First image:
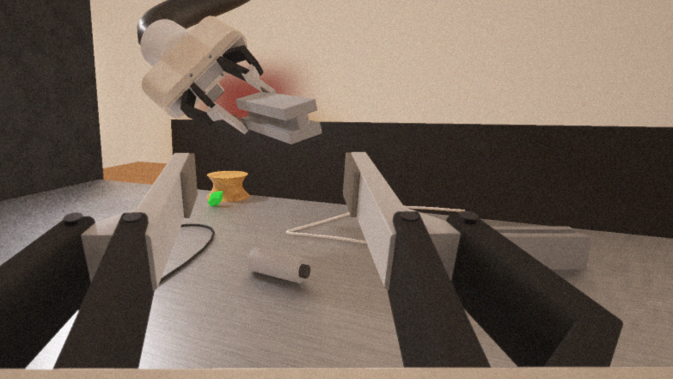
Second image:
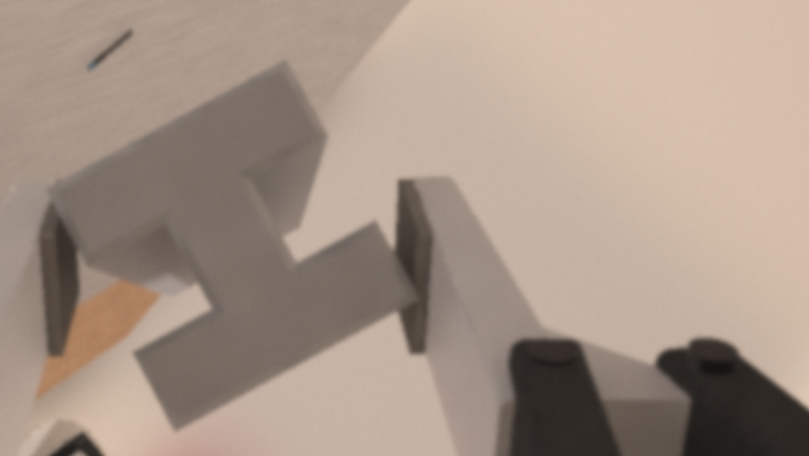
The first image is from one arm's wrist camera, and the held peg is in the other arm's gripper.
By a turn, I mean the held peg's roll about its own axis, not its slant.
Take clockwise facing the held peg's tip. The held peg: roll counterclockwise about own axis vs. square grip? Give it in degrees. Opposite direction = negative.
-28
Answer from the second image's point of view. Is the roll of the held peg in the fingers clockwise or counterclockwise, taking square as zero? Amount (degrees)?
counterclockwise, 28°
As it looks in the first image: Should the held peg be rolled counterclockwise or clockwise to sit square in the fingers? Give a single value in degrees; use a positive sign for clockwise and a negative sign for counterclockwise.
-28
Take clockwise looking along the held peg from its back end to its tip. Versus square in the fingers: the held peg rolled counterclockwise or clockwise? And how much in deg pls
counterclockwise, 28°
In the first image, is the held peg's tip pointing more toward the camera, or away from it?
toward
